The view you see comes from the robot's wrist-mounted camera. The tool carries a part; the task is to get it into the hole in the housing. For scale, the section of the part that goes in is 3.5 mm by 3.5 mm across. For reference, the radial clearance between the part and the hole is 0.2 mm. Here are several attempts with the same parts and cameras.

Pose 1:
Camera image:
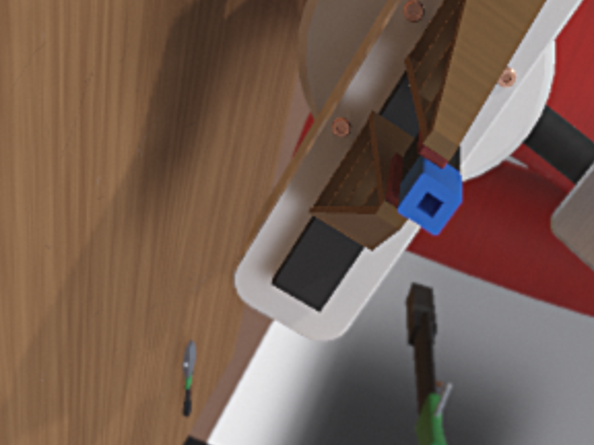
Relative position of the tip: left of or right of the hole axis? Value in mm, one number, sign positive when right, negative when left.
-1

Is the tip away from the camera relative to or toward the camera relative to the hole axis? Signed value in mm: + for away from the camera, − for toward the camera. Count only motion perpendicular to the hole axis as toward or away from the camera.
0
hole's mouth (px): (429, 204)

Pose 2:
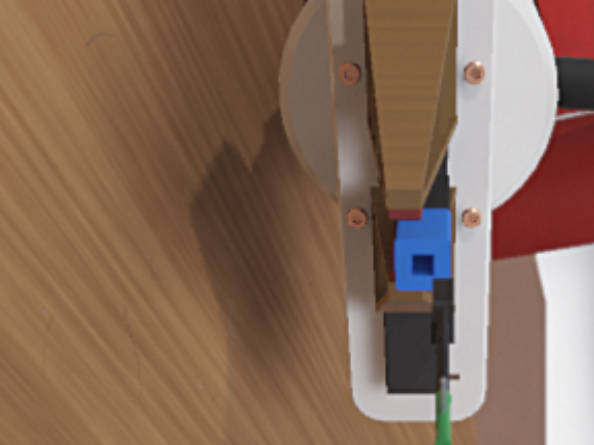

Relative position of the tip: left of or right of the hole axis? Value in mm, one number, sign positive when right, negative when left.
4

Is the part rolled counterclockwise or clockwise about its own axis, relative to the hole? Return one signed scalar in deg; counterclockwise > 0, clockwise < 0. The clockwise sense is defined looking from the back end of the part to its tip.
0

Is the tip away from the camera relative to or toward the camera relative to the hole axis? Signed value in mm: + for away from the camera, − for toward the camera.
-2
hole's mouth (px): (422, 265)

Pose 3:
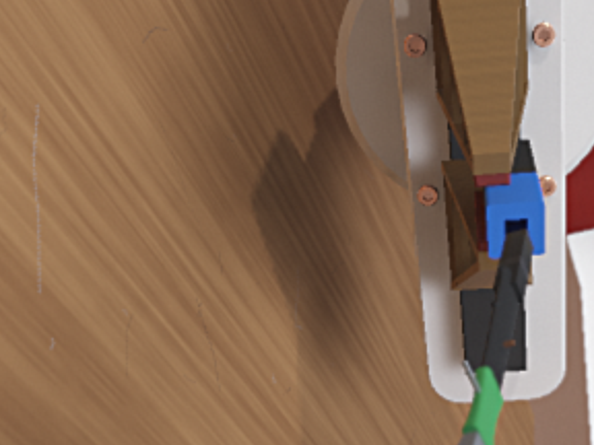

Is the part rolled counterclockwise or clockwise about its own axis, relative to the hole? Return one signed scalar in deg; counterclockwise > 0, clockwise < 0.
18

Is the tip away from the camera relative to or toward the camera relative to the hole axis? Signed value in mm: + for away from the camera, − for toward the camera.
-3
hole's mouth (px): (516, 230)

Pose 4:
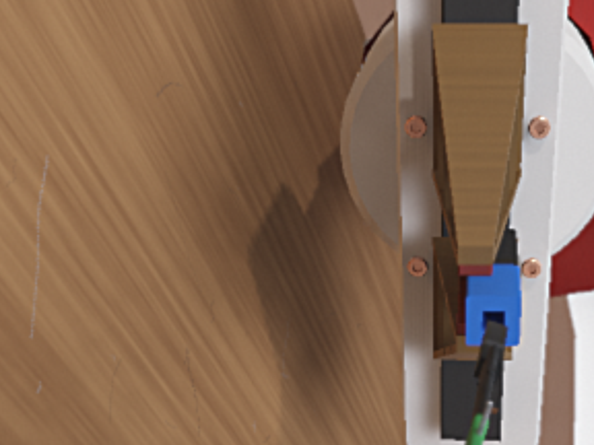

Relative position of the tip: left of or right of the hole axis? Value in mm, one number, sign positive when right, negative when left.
0

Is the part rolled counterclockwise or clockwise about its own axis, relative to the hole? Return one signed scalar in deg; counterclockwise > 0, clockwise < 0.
-16

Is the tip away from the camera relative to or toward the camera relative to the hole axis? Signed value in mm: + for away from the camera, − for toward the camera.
-2
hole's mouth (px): (493, 321)

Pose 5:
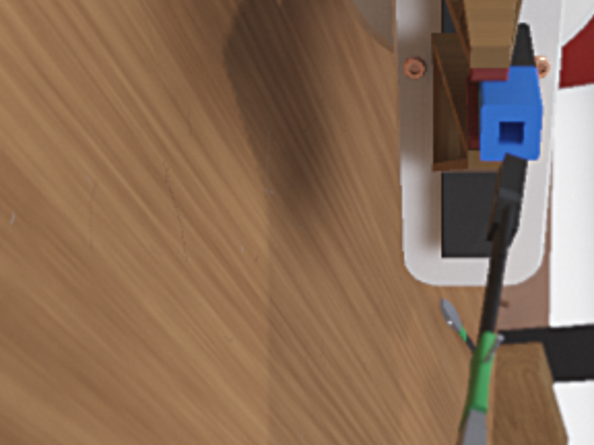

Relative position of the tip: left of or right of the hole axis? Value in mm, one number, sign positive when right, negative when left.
0

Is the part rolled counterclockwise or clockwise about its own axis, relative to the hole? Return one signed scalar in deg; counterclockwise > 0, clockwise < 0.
-17

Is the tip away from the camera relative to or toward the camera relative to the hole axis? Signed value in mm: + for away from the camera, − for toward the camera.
-3
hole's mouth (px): (511, 133)

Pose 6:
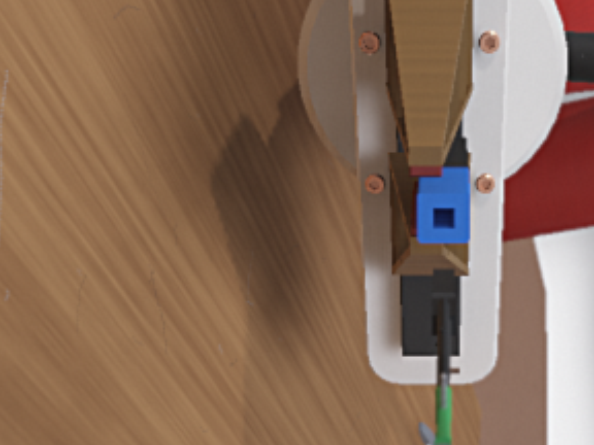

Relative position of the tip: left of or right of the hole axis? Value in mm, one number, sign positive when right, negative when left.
0

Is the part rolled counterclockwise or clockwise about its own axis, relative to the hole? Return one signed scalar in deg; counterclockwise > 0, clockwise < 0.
0

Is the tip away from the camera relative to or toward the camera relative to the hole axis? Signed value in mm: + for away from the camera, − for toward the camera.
0
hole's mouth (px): (443, 218)
